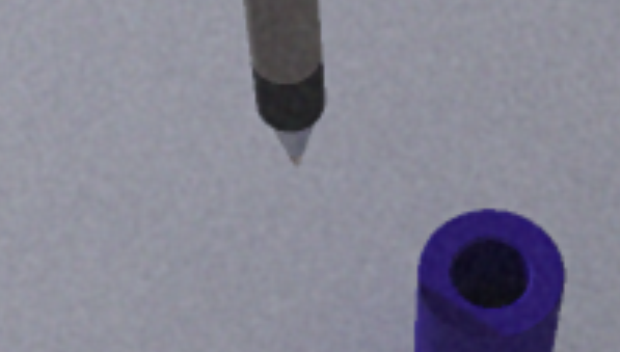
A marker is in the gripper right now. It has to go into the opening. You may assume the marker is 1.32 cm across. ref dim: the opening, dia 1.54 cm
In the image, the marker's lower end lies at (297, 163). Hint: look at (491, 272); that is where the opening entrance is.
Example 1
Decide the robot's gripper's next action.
Tilt the marker's back end 2.4° away from the viewer, pivoting on its lower end. Move the marker 39 mm to the right and 16 mm toward the viewer. Then guide it straight in.
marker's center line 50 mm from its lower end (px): (284, 32)
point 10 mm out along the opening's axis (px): (494, 249)
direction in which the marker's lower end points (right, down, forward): [0.05, 0.45, 0.89]
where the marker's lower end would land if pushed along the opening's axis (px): (298, 198)
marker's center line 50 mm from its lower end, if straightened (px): (289, 22)
